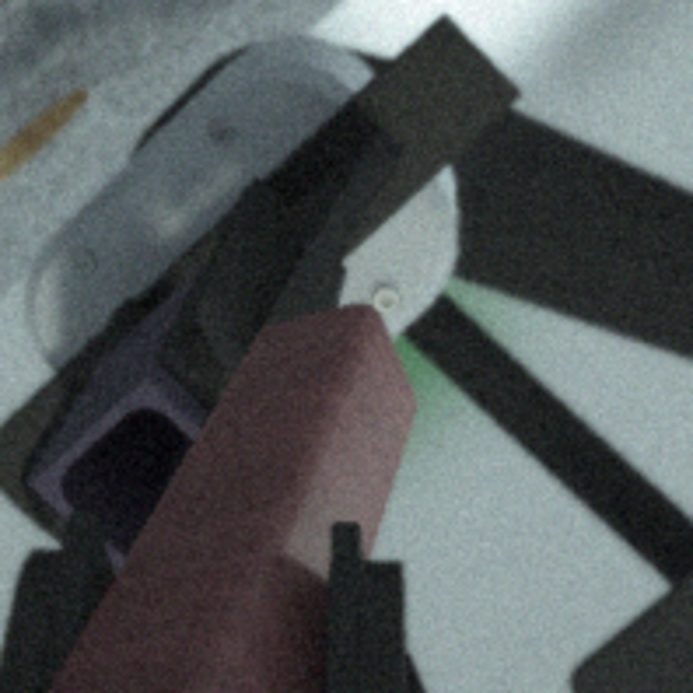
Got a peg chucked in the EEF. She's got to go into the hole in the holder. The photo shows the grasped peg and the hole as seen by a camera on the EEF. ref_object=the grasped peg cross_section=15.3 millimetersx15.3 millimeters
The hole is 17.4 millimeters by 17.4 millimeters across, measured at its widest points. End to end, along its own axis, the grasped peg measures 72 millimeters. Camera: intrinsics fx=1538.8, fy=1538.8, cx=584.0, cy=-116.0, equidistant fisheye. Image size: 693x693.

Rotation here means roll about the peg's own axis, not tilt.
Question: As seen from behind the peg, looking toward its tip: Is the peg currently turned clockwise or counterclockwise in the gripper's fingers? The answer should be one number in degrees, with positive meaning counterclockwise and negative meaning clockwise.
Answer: 21
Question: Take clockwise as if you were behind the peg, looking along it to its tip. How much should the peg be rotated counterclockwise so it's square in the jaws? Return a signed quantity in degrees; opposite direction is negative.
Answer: -21
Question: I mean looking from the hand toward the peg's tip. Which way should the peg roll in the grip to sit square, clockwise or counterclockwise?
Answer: Clockwise
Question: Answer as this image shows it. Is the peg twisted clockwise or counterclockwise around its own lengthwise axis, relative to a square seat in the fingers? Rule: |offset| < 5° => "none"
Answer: Counterclockwise
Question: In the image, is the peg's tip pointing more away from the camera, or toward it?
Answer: Away
